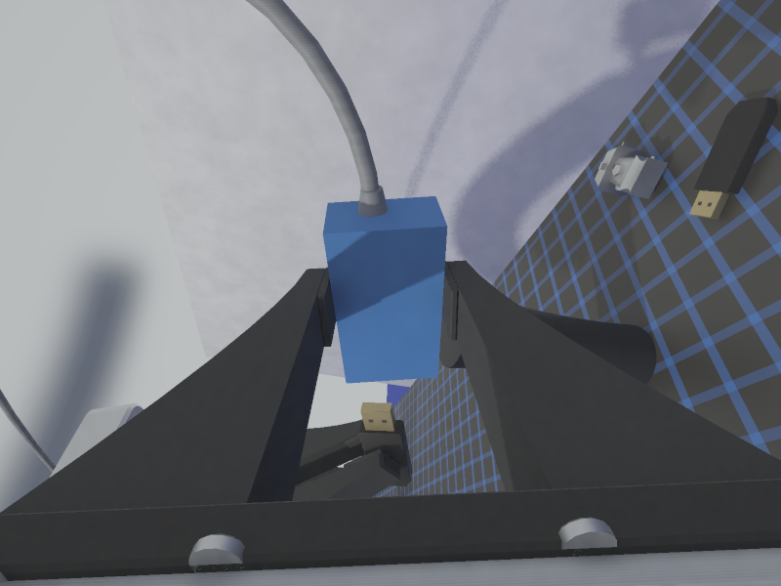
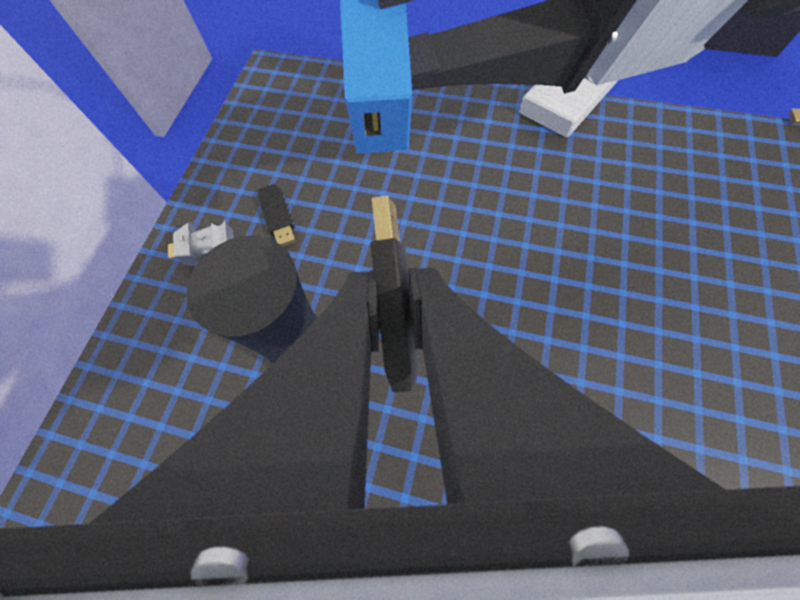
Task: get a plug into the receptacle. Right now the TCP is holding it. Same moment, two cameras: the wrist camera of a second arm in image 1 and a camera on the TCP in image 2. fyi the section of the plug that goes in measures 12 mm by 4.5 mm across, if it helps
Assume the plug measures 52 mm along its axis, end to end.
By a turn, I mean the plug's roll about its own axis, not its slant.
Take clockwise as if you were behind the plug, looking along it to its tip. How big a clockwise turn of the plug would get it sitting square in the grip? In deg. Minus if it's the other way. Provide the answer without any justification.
10
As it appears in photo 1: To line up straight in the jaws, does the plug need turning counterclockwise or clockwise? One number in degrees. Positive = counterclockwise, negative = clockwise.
10
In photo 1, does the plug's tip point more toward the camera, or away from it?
toward
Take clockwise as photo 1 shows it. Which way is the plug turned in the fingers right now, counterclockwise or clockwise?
clockwise
